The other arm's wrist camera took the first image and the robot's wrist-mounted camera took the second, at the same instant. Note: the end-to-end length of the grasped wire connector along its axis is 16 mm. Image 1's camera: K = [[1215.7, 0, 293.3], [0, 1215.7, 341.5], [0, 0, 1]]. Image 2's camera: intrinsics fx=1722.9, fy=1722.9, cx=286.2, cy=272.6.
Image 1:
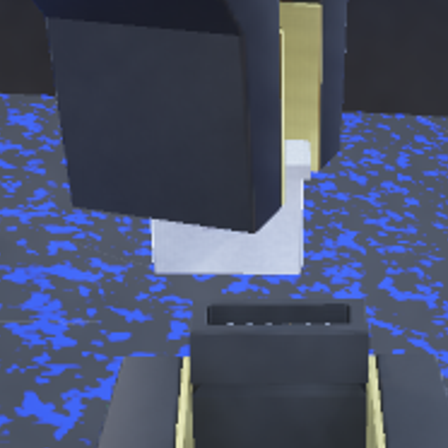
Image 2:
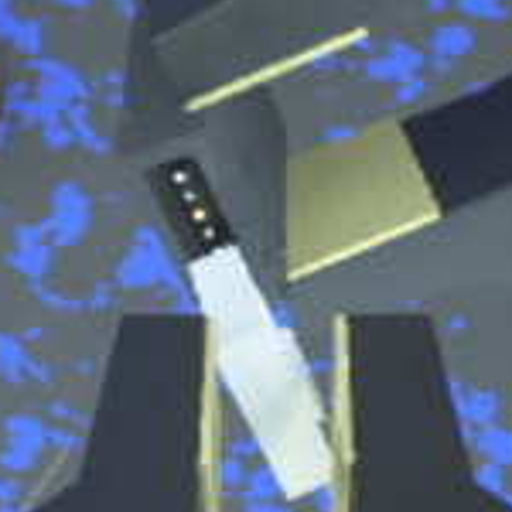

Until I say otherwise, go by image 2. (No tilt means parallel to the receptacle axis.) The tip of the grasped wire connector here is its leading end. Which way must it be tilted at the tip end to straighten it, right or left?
right
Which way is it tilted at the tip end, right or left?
left
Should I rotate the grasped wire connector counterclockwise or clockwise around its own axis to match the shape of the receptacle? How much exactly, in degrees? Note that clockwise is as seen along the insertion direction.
0°
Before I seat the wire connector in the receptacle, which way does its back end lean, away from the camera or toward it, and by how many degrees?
Toward the camera, by 6 degrees.
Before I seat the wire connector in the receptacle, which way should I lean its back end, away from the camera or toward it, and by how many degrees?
Away from the camera, by 6 degrees.
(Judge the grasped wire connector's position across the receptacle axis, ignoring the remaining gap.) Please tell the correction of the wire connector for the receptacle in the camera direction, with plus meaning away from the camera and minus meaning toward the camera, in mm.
-5 mm
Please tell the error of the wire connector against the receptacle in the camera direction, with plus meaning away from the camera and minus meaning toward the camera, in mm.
+5 mm
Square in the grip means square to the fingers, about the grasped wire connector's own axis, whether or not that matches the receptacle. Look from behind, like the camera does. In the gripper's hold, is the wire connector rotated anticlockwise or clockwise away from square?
It's rotated anticlockwise by 22 degrees.
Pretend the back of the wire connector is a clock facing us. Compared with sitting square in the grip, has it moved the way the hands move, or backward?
It has moved backward, 22°.
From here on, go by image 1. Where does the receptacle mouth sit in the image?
[278, 314]
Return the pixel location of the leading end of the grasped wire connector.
[228, 263]
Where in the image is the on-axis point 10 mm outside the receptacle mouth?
[278, 242]
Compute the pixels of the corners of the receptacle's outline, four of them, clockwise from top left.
[207, 304], [350, 303], [352, 323], [205, 325]
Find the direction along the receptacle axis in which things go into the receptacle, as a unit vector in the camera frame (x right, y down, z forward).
[0.00, 0.88, 0.47]
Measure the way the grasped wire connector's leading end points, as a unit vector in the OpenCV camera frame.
[-0.01, 0.75, 0.66]
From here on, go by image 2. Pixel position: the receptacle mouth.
[203, 233]
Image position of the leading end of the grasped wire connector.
[245, 321]
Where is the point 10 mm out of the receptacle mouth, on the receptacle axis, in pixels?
[200, 292]
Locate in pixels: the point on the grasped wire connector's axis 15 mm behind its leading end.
[276, 408]
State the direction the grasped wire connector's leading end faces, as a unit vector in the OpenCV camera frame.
[-0.21, -0.52, 0.83]
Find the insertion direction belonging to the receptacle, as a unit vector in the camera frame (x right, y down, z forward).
[-0.01, -0.60, 0.80]
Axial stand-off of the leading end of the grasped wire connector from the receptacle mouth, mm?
8 mm
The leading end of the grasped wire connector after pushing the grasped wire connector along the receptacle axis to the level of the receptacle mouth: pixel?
[246, 271]
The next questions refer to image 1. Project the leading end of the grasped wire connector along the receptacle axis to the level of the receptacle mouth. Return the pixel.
[230, 322]
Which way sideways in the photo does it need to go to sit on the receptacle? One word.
right
